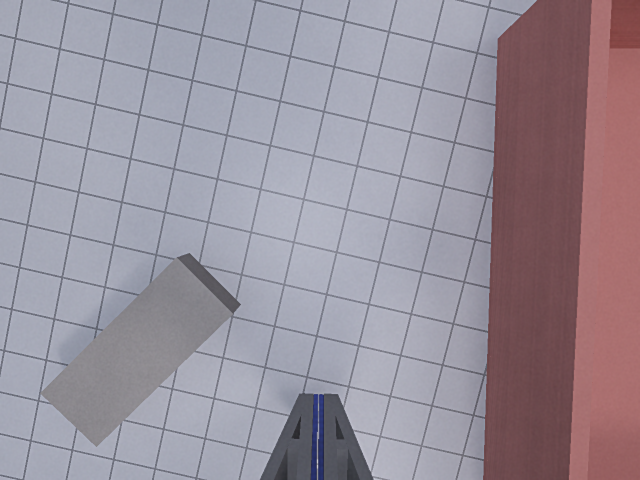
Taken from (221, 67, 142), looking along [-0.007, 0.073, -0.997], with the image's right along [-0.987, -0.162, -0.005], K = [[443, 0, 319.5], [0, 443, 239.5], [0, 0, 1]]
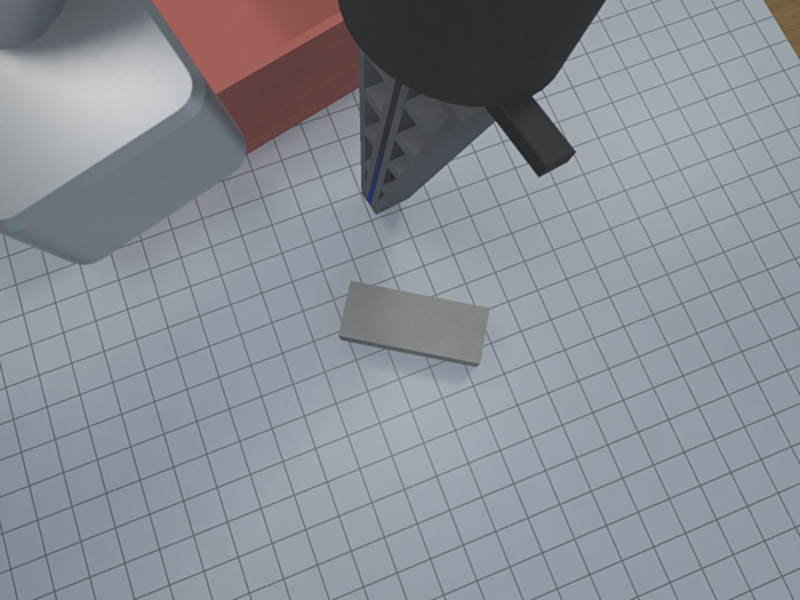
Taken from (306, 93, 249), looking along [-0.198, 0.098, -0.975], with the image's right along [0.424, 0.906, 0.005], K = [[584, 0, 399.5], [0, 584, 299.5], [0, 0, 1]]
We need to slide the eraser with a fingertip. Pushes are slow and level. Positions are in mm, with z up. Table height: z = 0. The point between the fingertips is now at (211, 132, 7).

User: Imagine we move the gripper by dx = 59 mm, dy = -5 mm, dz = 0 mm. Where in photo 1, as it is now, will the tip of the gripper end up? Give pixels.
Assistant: (136, 372)

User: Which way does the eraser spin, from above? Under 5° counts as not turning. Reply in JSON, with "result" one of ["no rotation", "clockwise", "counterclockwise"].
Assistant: {"result": "clockwise"}
